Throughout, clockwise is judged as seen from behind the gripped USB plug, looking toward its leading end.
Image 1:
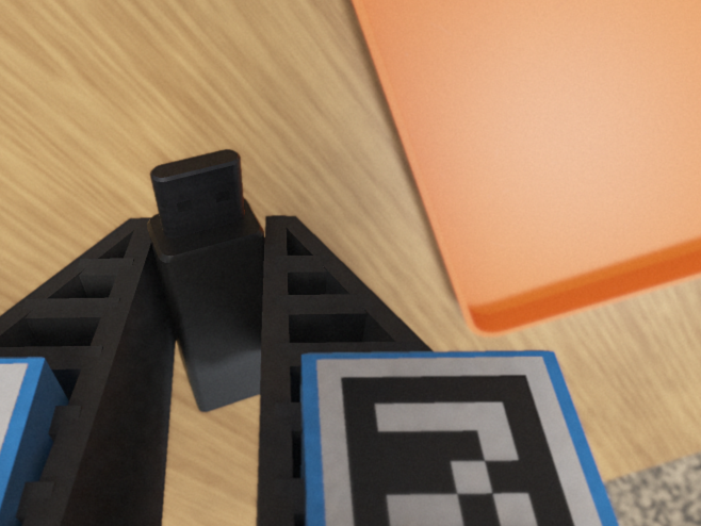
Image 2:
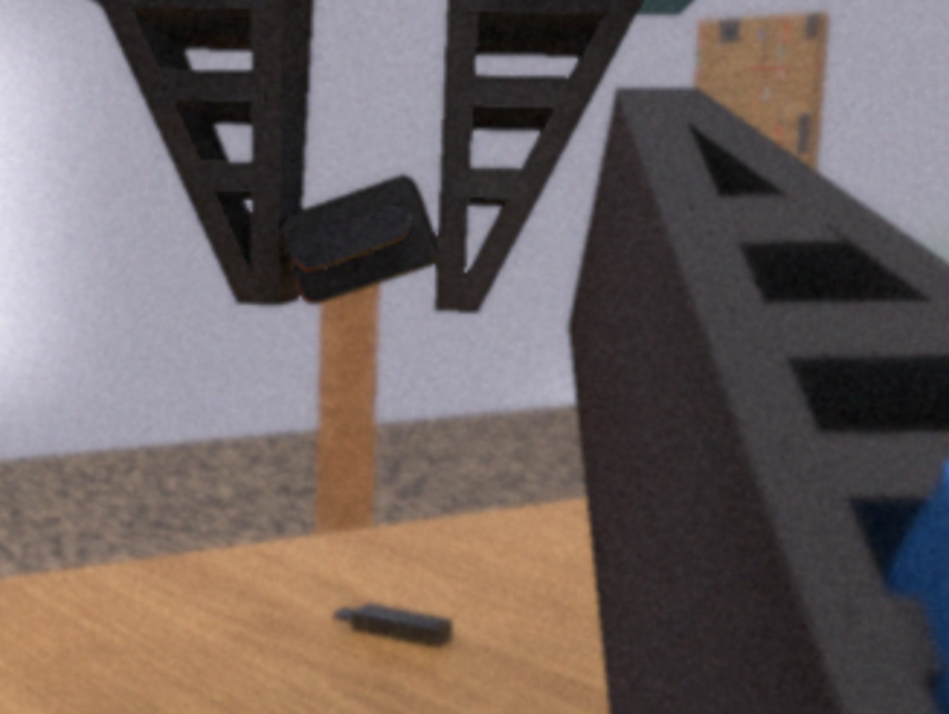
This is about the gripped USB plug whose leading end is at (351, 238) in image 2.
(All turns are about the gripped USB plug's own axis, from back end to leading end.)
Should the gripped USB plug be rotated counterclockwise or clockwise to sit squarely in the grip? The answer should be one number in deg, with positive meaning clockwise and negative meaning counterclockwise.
-21
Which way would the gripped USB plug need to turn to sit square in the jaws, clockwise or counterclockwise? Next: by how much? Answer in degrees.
Counterclockwise, 21°
